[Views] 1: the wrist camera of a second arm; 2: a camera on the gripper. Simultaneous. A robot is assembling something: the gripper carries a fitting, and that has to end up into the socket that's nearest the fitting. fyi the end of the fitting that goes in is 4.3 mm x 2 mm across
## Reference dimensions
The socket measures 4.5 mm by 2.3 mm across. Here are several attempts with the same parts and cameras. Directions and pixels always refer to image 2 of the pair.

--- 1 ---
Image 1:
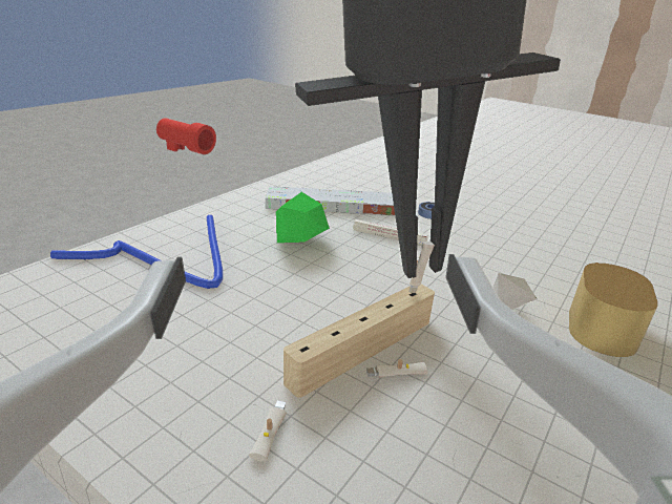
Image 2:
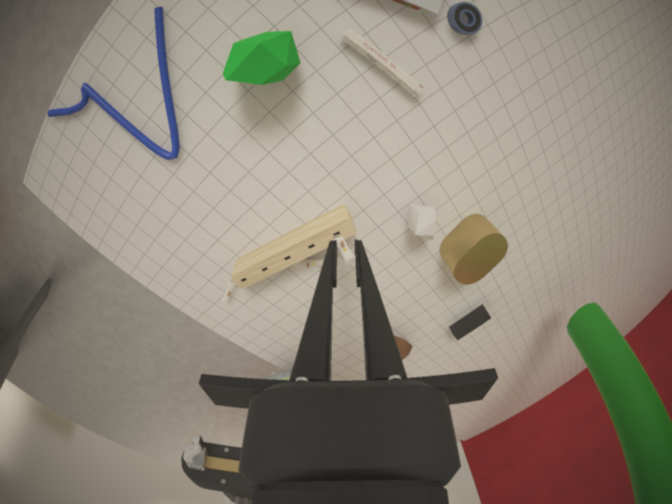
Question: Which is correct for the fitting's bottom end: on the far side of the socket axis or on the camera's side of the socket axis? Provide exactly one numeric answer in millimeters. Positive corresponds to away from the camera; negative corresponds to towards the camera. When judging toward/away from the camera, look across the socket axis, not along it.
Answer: 0.4
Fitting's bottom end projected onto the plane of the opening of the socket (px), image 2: (335,234)
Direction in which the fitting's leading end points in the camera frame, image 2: [-0.32, -0.53, 0.79]

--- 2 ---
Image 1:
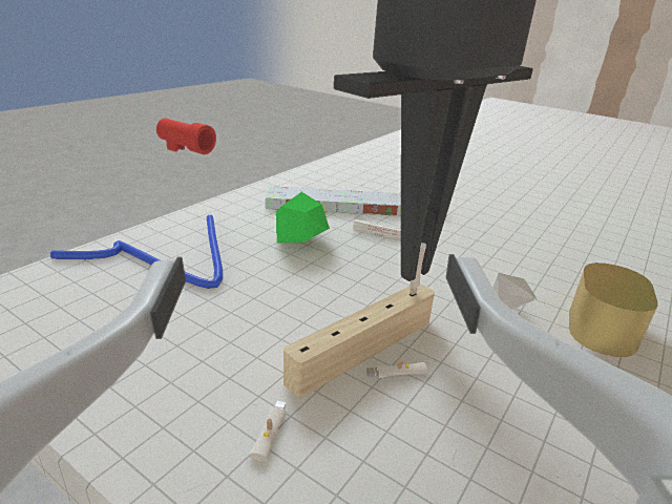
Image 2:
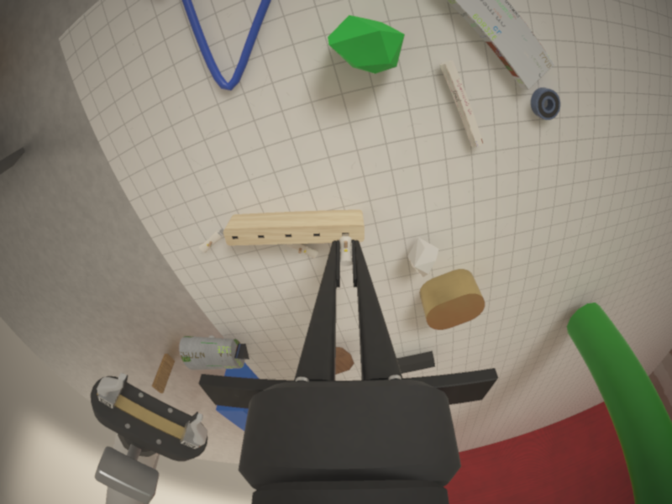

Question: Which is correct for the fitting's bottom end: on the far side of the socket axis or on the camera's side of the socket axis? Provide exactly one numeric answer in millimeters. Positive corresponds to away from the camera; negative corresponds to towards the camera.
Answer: 0.0
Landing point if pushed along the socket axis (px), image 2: (345,234)
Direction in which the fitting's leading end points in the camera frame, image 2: [0.00, -0.60, 0.80]
